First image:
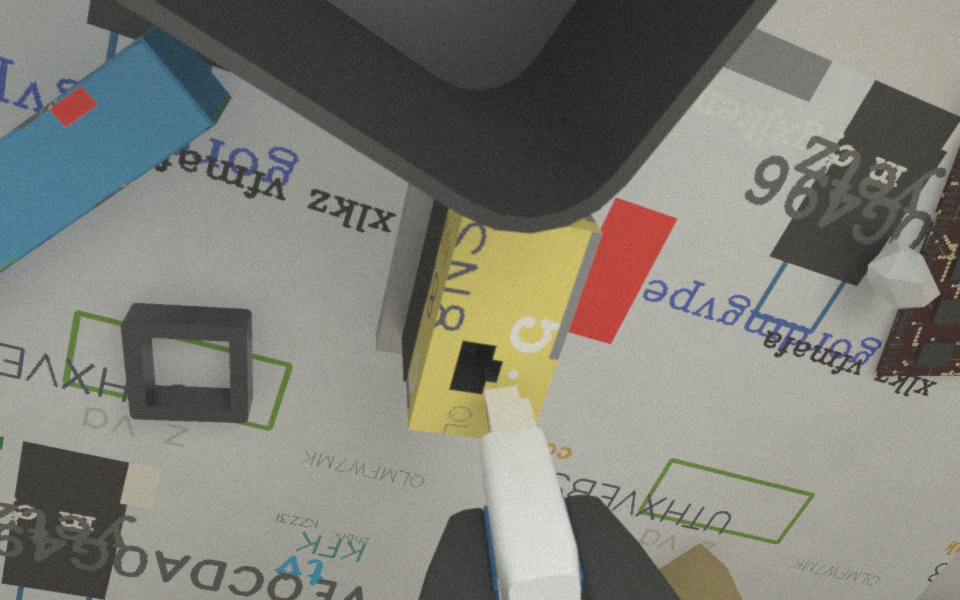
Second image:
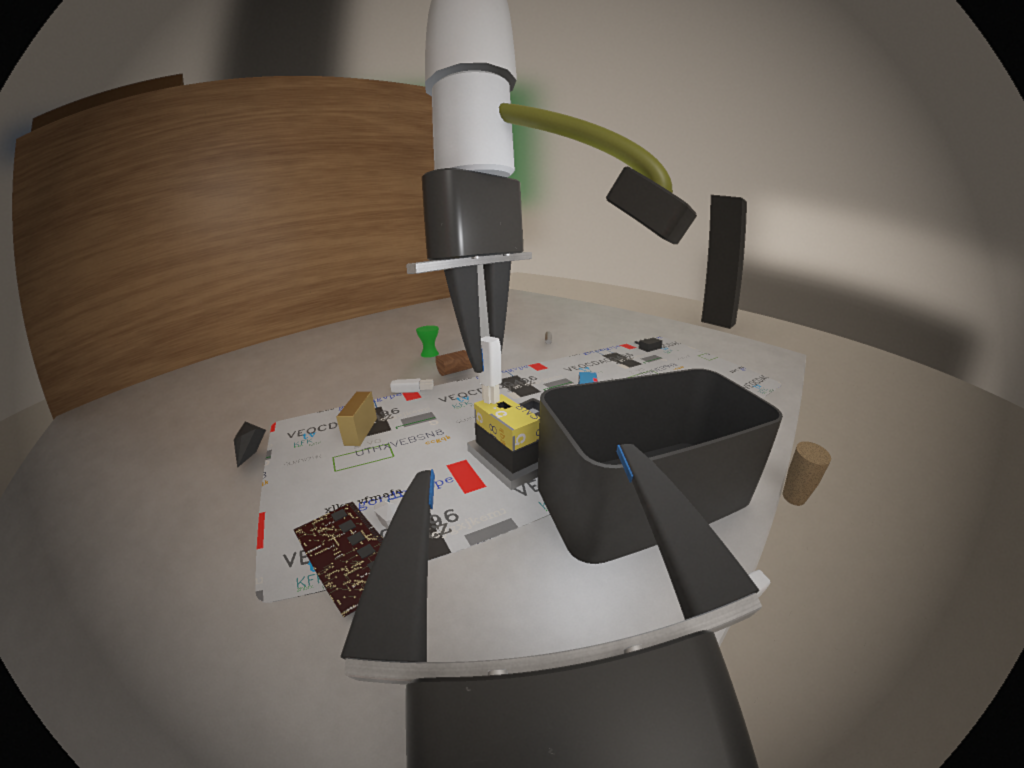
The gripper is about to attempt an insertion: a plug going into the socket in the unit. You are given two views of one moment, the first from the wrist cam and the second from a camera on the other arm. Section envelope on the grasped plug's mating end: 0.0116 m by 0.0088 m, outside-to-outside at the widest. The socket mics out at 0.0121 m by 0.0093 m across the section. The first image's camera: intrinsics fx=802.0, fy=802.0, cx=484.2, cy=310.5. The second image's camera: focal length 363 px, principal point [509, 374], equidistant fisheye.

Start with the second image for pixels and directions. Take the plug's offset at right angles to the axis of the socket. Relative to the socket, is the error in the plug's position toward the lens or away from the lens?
Away from the lens
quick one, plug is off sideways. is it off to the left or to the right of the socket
to the left
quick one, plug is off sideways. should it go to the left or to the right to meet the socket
to the right
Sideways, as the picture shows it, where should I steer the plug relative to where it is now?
Further right
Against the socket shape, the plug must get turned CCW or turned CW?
CW
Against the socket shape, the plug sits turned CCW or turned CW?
CCW
